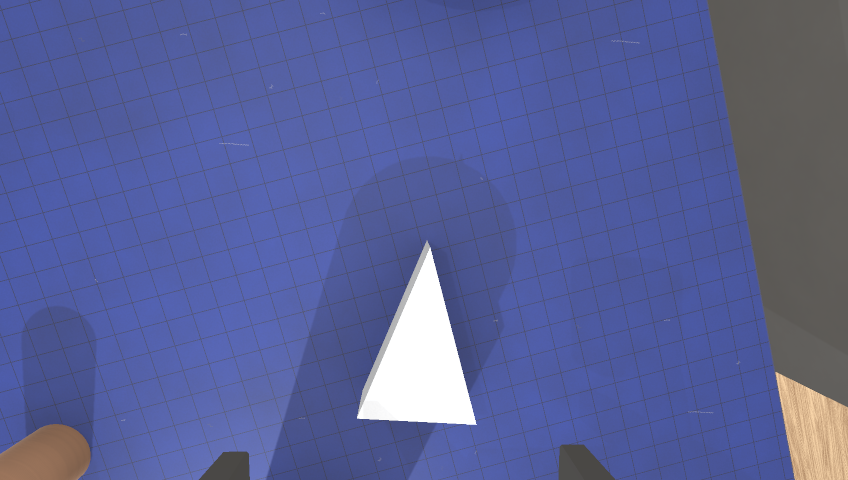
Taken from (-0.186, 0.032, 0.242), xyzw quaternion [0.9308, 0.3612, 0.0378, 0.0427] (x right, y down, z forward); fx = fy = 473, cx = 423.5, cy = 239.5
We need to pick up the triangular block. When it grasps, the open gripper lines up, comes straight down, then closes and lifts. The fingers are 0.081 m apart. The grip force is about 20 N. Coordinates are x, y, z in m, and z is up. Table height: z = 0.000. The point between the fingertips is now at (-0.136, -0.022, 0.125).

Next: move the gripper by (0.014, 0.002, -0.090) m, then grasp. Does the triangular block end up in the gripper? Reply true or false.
false

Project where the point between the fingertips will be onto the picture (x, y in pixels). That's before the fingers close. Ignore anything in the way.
(431, 368)

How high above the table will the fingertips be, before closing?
0.035 m

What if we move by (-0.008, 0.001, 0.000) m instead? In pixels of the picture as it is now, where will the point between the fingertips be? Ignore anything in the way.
(386, 449)

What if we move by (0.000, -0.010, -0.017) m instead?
(382, 461)

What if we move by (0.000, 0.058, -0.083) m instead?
(497, 259)

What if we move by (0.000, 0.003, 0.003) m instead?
(413, 469)

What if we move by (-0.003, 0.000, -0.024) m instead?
(398, 419)
